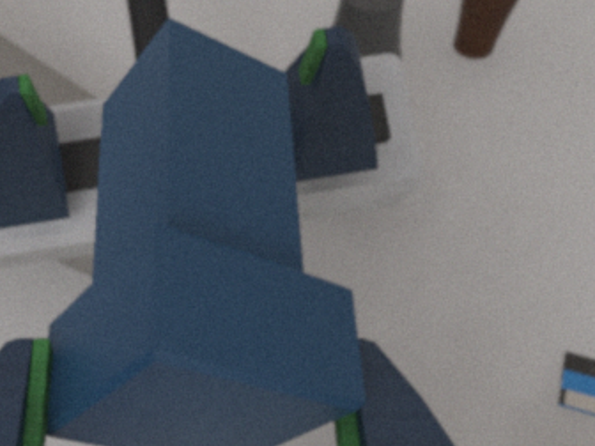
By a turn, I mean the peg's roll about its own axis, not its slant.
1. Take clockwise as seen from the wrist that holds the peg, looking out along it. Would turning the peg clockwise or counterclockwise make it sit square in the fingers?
Counterclockwise
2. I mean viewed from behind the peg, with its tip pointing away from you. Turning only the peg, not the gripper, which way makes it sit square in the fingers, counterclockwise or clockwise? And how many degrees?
Counterclockwise, 31°
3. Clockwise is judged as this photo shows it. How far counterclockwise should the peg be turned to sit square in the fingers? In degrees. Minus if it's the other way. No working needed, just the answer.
+31
